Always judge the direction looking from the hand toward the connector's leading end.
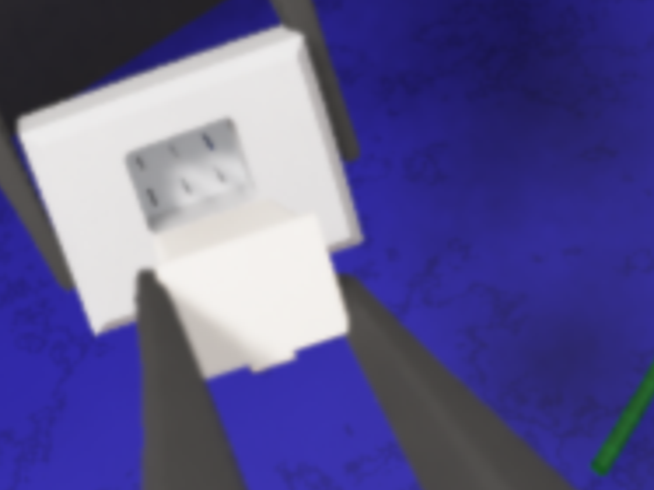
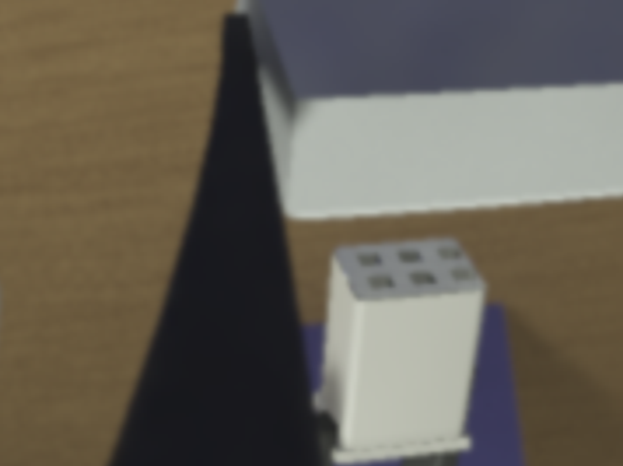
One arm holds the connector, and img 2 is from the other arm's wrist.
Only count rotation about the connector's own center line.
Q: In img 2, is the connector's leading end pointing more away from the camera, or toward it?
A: Toward
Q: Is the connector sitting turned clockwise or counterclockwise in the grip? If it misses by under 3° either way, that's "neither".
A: Counterclockwise
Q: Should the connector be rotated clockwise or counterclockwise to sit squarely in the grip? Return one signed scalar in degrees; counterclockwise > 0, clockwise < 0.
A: -20.9
